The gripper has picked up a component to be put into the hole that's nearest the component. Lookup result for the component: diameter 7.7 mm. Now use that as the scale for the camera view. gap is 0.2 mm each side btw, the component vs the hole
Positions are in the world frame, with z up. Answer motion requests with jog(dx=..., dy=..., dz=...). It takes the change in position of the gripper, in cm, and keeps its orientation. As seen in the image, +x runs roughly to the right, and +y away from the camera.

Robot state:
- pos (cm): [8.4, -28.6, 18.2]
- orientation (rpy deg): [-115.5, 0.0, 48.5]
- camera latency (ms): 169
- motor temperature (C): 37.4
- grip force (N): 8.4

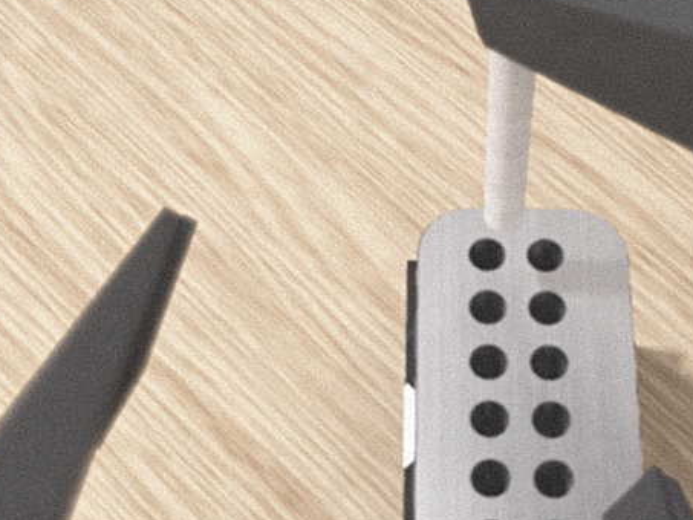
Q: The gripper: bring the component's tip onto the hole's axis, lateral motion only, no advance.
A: jog(dx=-0.2, dy=0.2, dz=0.0)

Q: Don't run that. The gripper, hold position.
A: jog(dx=0.0, dy=0.0, dz=0.0)

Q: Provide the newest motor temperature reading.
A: 37.4 C
